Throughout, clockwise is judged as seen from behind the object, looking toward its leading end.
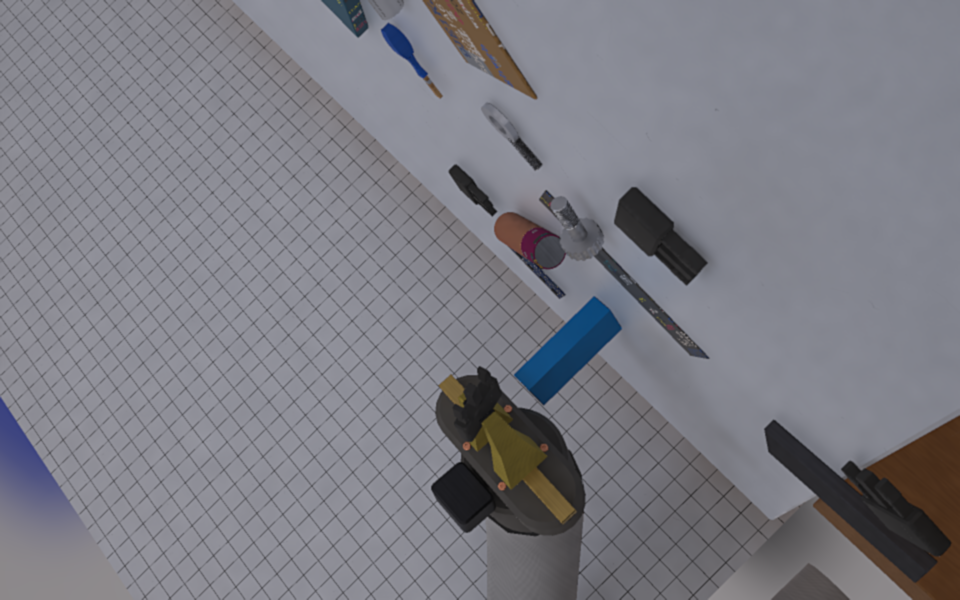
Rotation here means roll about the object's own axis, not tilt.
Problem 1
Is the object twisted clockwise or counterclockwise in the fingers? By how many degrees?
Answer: 19° clockwise
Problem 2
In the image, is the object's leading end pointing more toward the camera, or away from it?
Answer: Toward
